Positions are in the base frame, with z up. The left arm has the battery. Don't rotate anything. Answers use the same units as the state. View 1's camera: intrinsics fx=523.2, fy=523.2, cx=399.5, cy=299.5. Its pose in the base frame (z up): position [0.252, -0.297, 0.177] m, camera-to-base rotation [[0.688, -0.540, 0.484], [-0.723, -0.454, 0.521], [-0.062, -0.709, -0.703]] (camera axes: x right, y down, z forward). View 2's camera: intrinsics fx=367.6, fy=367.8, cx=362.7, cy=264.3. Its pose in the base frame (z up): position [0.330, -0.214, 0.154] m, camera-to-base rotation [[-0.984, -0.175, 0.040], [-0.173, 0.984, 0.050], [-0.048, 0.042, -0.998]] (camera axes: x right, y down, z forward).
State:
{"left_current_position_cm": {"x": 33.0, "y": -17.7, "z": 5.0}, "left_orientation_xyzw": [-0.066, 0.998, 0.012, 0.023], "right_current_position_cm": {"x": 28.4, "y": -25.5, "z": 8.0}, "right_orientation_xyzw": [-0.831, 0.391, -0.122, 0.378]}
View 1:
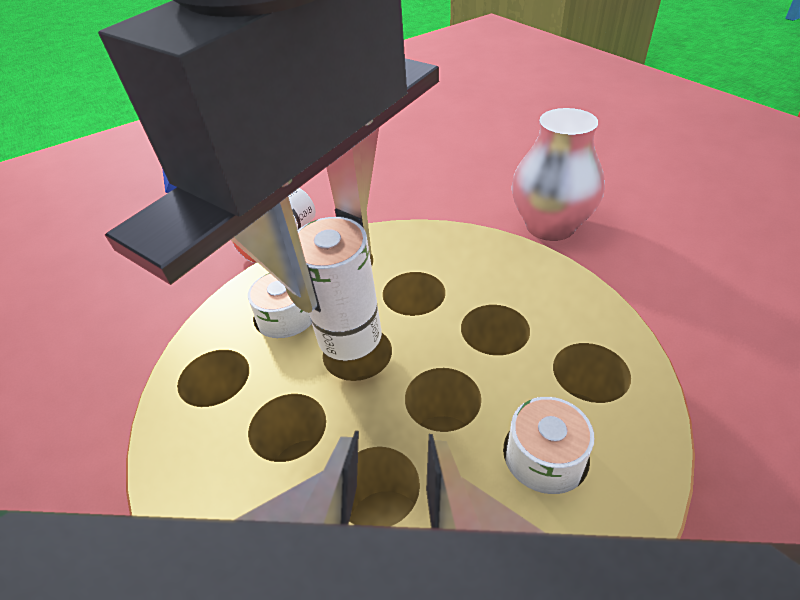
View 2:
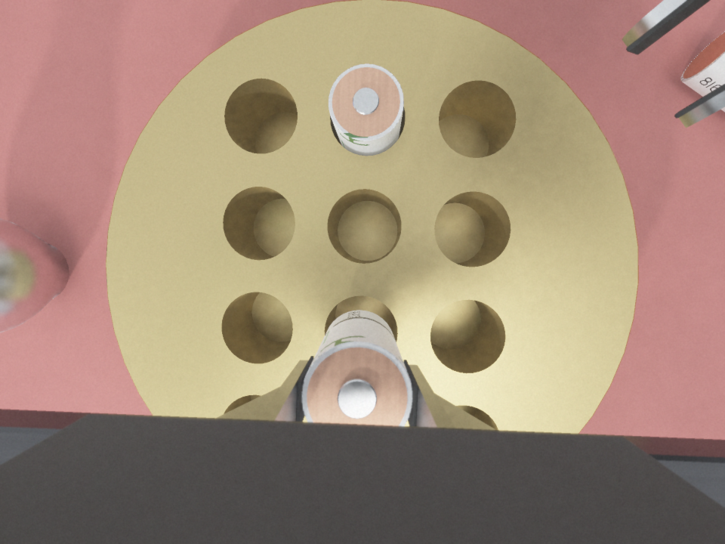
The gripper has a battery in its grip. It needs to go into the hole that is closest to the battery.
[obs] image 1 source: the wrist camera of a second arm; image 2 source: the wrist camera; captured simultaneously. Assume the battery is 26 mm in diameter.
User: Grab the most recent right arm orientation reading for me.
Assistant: [-0.831, 0.391, -0.122, 0.378]
